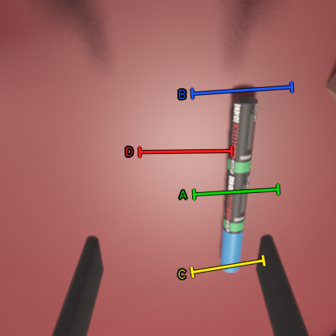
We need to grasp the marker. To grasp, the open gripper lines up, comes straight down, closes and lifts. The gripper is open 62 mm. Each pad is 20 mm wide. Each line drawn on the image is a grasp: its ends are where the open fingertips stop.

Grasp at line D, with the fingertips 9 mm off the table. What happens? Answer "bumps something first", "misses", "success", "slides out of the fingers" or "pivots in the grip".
bumps something first
